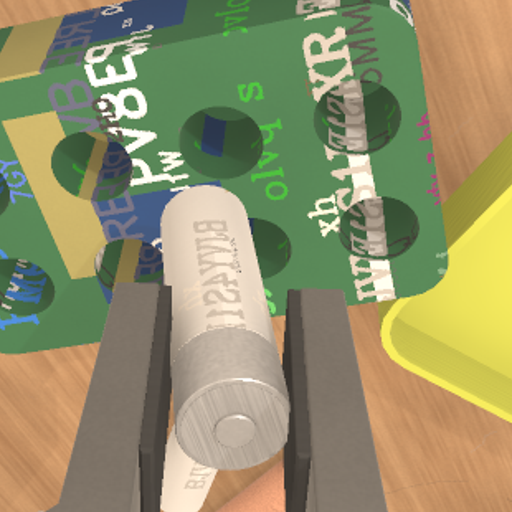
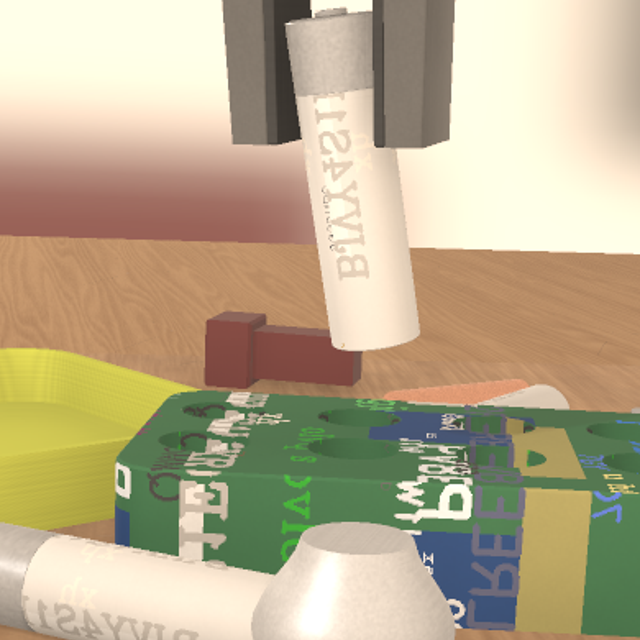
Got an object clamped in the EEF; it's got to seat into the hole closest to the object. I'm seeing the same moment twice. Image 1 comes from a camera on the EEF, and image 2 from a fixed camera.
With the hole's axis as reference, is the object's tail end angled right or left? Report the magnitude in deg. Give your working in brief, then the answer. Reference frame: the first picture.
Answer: Tip at (204, 223)
50 mm back along its center line: (225, 368)
If it were straight, that would be at (181, 397)
The difference has a component of 40.3 px right
At about 5.95 px/mm, that's 40.3 / 5.95 = 6.8 mm
Its tail end leans asin(6.8 / 50) = 8° that way, so its tip points left
=> right, 8°
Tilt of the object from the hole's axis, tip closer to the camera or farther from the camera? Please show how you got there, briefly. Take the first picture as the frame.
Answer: If it were straight, the object would be seen about 37° from end-on
It's seen about 29° from end-on
Its tail end leans 37 - 29 = 8° closer to the camera, so its tip points farther from the camera
=> farther
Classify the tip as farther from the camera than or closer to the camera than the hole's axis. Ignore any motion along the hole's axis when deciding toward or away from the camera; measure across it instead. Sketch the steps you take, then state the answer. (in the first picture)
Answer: The first picture: tip at (204, 223), hole at (221, 143)
The second picture: tip at (376, 339), hole at (353, 448)
Let g be the gap along the axis, d the offset away from the first picture's camera, and s the offset to the right in the first picture
s ≈ -1.4 mm
In the first picture it looks 16.9 mm out along the axis: 0.53 g + 0.85 d + 0.01 s = 16.9
In the second picture it looks 22.6 mm out along the axis: 0.97 g + 0.21 d + 0.09 s = 22.6
Solving: g = 22.1 mm, d = 6.1 mm
=> farther
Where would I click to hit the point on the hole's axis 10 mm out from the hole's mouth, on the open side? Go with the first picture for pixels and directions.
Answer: (218, 168)
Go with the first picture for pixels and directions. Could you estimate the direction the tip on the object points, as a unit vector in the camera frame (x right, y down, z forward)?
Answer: [-0.10, -0.52, 0.85]
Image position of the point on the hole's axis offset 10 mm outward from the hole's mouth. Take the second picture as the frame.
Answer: (355, 400)
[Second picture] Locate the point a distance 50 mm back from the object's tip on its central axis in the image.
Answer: (342, 94)
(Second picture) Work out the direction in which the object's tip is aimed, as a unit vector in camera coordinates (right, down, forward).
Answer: [0.12, 0.95, 0.29]
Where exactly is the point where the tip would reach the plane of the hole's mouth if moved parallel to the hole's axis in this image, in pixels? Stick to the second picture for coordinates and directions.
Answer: (371, 443)
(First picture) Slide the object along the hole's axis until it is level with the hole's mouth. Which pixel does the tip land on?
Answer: (211, 166)
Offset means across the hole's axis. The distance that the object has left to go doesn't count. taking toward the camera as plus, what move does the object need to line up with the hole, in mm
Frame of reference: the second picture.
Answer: +5.2 mm
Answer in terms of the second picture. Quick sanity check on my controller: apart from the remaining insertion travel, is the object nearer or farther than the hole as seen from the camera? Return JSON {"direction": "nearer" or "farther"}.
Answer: {"direction": "farther"}
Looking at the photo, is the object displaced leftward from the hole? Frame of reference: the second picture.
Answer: No
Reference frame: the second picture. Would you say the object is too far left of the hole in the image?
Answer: No
